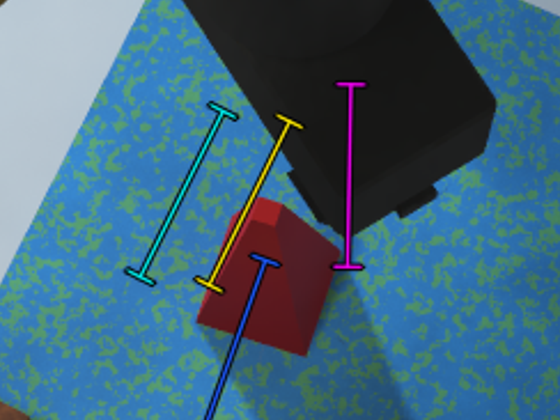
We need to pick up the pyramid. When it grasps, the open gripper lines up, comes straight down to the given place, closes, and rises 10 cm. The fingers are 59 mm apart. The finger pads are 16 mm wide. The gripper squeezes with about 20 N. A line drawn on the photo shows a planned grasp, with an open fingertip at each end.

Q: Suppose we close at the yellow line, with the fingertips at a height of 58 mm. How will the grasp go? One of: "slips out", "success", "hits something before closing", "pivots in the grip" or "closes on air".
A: success
